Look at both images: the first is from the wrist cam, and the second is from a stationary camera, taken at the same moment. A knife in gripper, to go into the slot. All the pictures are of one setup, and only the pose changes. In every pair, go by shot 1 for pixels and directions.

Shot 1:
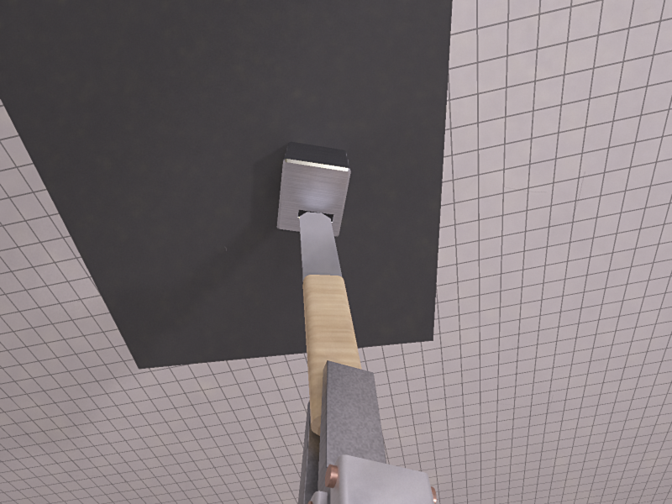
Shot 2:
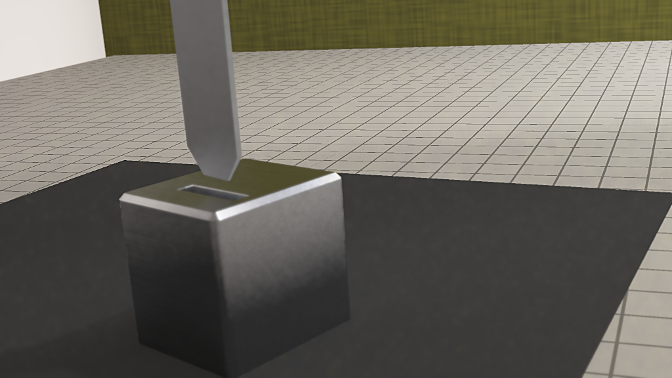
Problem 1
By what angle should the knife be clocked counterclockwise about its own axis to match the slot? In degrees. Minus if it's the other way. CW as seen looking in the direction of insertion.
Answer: -2
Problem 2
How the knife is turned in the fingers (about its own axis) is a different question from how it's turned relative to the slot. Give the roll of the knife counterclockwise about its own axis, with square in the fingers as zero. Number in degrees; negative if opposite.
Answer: 12
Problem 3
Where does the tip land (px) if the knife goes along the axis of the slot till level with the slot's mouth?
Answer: (314, 211)
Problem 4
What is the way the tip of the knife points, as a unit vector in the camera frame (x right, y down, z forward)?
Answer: [-0.11, -0.58, 0.81]

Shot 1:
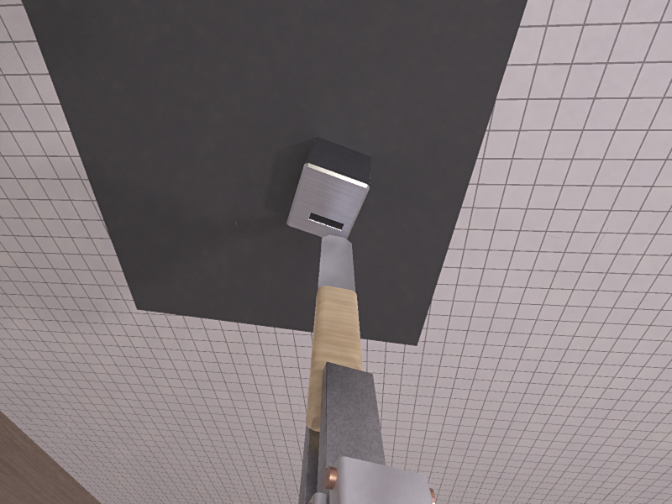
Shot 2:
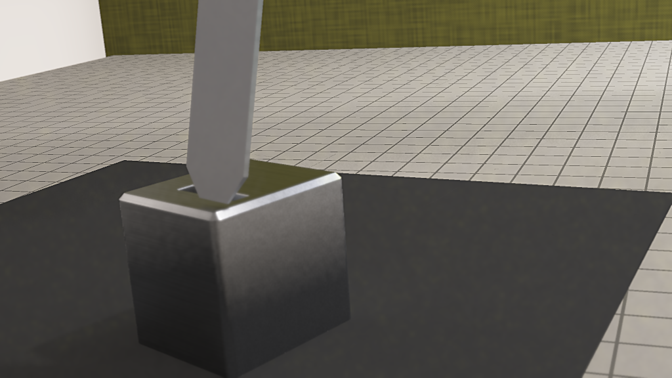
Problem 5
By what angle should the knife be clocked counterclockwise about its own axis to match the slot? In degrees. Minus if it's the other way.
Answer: -7
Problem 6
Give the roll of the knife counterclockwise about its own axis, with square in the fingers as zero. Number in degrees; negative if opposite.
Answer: 7
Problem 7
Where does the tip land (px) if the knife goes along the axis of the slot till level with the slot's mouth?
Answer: (336, 235)
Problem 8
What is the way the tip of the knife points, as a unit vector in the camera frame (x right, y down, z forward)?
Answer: [0.00, -0.47, 0.88]
